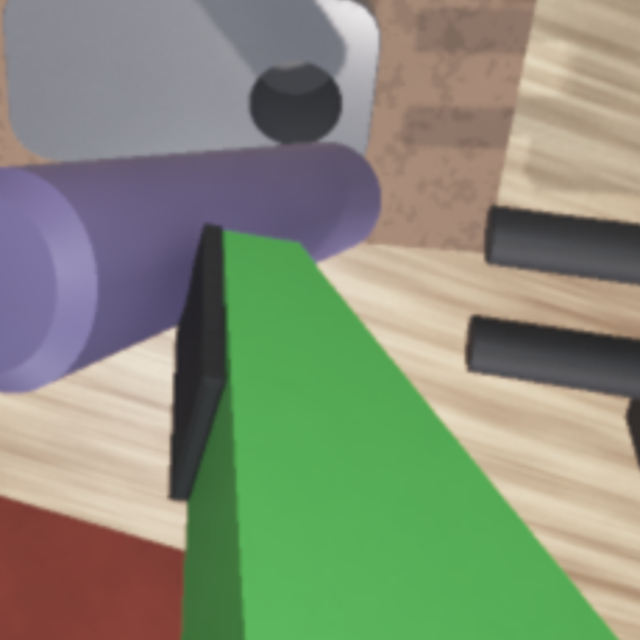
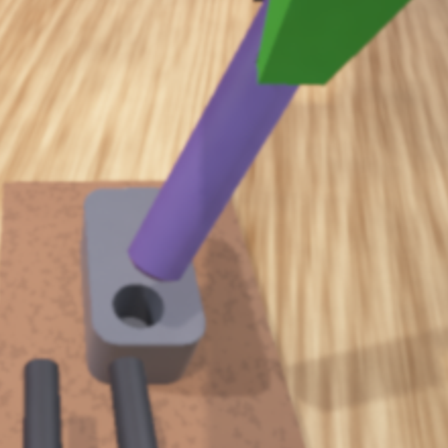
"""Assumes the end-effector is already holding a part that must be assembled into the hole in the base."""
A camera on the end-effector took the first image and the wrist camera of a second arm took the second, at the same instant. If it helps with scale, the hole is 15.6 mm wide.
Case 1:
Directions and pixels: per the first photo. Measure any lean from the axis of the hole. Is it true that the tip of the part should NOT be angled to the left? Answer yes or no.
no
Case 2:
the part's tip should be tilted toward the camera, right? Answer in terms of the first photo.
yes
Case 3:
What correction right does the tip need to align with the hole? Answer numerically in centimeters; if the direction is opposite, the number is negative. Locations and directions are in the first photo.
-0.5
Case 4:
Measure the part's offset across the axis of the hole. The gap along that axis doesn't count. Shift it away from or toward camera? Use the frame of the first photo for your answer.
Toward
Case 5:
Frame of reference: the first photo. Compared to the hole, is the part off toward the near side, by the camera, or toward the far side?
Toward the far side, 1 mm.
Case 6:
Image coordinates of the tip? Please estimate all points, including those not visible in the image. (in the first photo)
[331, 195]
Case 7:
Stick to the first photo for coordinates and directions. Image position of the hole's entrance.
[295, 104]
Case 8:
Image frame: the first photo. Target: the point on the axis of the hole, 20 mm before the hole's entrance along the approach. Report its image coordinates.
[295, 163]
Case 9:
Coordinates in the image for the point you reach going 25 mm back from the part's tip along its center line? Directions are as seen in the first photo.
[261, 213]
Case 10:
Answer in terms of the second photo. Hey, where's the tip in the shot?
[151, 268]
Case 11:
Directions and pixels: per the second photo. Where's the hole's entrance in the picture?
[138, 305]
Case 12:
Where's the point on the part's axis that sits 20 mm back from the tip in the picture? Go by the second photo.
[190, 201]
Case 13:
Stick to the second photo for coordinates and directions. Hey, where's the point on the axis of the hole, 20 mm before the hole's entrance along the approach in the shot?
[147, 267]
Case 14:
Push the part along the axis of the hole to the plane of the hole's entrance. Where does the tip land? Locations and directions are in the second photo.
[137, 320]
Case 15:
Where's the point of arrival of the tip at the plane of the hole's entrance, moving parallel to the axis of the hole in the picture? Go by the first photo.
[325, 110]
